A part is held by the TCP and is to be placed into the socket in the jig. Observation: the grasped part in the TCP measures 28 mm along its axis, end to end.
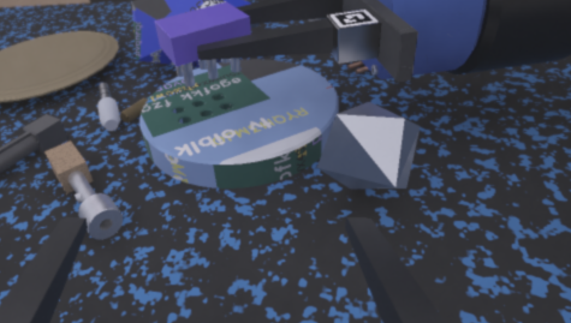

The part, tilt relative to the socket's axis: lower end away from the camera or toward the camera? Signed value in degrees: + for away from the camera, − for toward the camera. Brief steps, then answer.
Lower end at [208, 72]
20 mm back along its center line: [203, 34]
If it were straight, that would be at [202, 33]
The difference has a component of 0.4 px toward the camera
At about 0.77 px/mm, that's 0.4 / 0.77 = 0.5 mm
Its tail end leans asin(0.5 / 20) = 1° that way, so its lower end points away from the camera
Final answer: +1

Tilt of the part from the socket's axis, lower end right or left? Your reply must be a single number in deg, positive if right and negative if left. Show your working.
Lower end at [208, 72]
20 mm back along its center line: [203, 34]
If it were straight, that would be at [202, 33]
The difference has a component of 0.3 px right
At about 2.15 px/mm, that's 0.3 / 2.15 = 0.1 mm
Its tail end leans asin(0.1 / 20) = 0° that way
Final answer: 0

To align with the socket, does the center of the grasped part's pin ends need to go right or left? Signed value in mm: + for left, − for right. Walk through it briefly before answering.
Lower end at [208, 72], socket at [202, 107]
Gap along the axis ≈ 25.8 mm
Pushed straight in, it lands at [215, 116]
Its miss has a component of 11.8 px right
Scale that way ≈ 1.86 px/mm
Offset = 11.8 / 1.86 = 6.3 mm
Final answer: +6.3

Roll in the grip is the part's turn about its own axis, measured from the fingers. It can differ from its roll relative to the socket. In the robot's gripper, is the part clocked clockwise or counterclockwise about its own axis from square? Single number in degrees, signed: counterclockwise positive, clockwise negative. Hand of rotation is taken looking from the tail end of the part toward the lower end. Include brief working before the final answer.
Across its lower end, its midline runs from [182, 80] to [233, 64]
Square in the fingers, that would run from [181, 76] to [236, 68]
So it's rolled about 20° counterclockwise
Final answer: +20

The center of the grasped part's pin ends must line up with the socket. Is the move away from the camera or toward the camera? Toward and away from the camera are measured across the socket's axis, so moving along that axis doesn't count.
away

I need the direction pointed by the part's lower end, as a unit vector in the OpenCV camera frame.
[0.12, 0.81, 0.57]

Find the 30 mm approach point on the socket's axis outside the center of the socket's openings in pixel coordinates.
[193, 57]
